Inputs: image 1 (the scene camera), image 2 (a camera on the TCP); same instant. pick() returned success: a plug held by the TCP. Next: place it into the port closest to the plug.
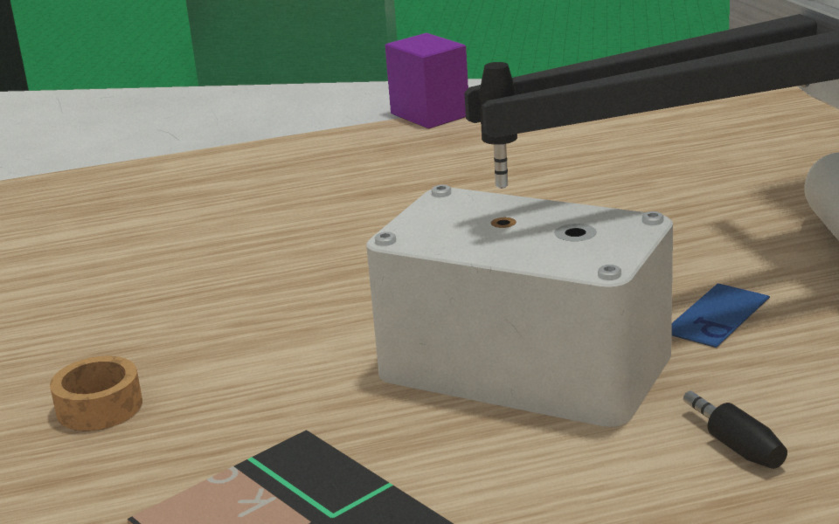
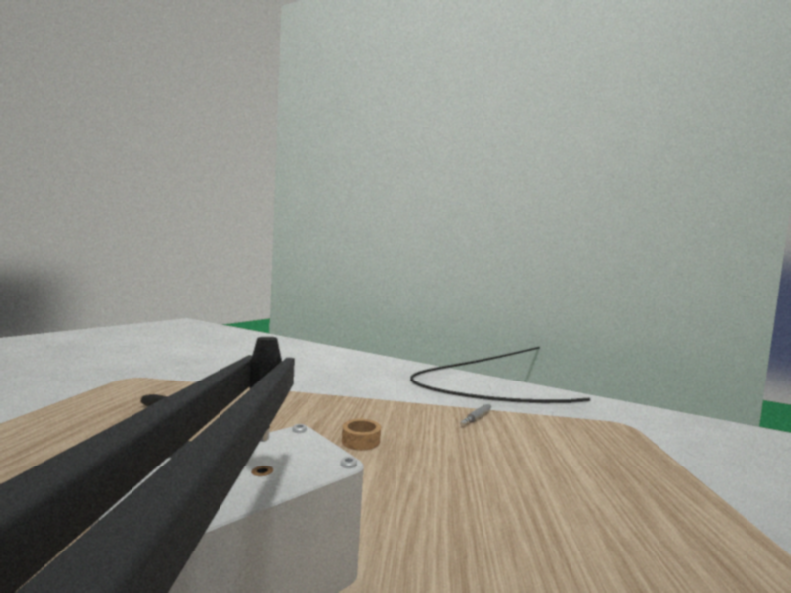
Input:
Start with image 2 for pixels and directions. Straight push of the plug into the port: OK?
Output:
Yes. It's lined up and straight, so slide it straight in.

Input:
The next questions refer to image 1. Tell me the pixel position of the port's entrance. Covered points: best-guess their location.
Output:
[503, 222]

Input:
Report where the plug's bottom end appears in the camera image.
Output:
[501, 186]

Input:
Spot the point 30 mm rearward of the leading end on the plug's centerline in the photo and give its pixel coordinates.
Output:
[496, 80]

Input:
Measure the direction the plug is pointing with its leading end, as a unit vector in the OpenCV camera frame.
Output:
[0.07, 0.90, 0.43]

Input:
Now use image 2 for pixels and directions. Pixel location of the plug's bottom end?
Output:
[263, 440]

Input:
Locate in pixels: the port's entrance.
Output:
[262, 471]

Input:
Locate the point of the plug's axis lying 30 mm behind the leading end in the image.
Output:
[266, 350]

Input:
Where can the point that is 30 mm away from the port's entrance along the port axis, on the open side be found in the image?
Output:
[265, 383]

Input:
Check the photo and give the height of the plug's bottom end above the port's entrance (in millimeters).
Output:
10.7 mm

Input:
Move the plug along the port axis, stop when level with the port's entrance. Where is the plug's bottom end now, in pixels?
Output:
[262, 471]

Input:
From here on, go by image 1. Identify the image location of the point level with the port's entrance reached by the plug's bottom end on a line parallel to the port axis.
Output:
[503, 222]
